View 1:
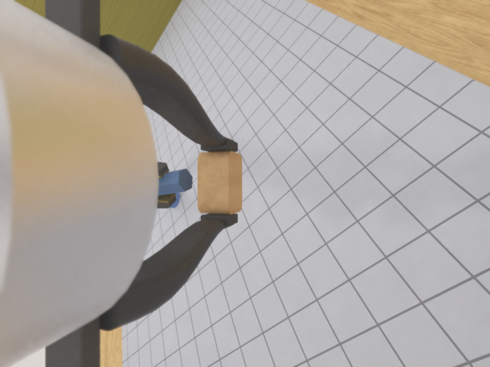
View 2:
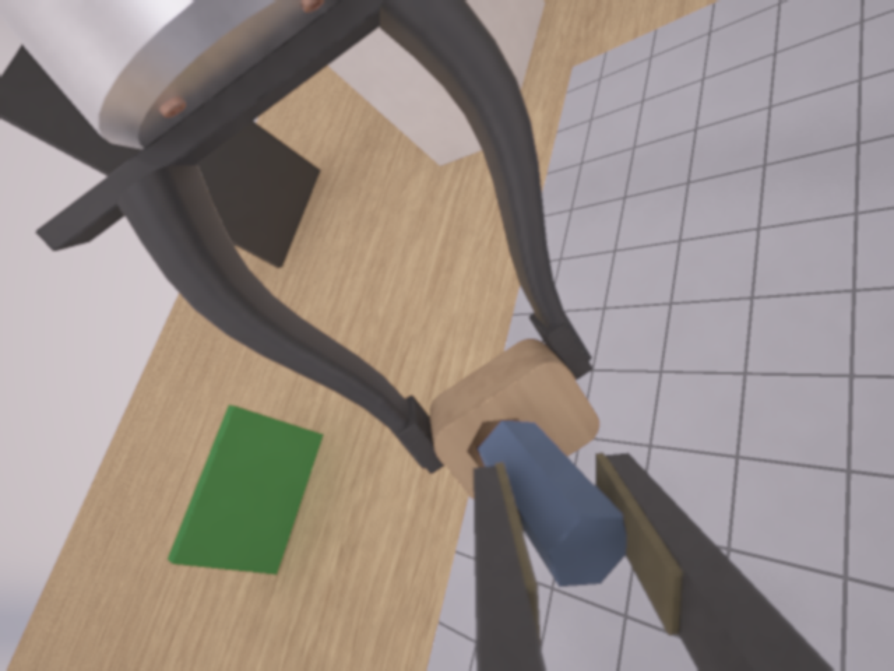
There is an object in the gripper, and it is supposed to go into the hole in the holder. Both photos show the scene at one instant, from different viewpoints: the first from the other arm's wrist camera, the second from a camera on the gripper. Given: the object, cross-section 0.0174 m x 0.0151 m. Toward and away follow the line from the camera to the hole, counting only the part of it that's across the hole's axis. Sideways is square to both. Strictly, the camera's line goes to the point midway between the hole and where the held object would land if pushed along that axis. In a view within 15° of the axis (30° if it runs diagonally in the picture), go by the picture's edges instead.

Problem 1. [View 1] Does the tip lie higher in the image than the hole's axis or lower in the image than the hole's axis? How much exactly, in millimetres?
3.3 mm lower
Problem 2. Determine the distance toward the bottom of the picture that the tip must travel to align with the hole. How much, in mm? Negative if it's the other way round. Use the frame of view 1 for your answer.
-3.3
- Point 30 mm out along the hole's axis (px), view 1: [171, 175]
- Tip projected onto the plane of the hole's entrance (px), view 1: [202, 179]
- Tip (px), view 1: [186, 179]
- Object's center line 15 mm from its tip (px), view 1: [169, 182]
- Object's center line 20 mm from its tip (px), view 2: [548, 497]
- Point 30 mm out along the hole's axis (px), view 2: [528, 516]
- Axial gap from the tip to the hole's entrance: 13.4 mm
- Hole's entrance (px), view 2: [501, 447]
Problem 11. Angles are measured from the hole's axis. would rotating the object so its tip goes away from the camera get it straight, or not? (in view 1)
yes
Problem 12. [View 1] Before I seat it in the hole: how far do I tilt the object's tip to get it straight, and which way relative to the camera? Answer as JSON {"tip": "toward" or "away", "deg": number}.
{"tip": "away", "deg": 7}
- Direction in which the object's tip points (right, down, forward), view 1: [0.90, -0.14, -0.42]
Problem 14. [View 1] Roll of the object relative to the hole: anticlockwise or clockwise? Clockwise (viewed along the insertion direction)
Clockwise
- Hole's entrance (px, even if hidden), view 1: [206, 174]
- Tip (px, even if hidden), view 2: [511, 448]
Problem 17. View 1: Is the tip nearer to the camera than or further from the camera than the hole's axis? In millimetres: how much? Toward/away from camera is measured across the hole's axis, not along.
6.2 mm nearer
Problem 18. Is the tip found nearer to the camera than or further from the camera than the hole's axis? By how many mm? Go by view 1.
6.2 mm nearer
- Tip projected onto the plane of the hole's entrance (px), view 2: [500, 423]
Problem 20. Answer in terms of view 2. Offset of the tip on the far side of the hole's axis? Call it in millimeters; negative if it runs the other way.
-6.7
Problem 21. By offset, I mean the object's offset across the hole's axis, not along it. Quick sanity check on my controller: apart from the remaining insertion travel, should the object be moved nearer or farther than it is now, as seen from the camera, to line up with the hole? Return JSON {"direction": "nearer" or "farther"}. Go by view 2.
{"direction": "farther"}
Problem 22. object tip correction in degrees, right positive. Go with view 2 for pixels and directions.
9
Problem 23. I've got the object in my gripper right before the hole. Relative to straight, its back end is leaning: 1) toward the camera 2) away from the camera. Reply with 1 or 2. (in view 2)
2
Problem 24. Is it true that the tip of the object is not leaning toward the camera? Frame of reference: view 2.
No
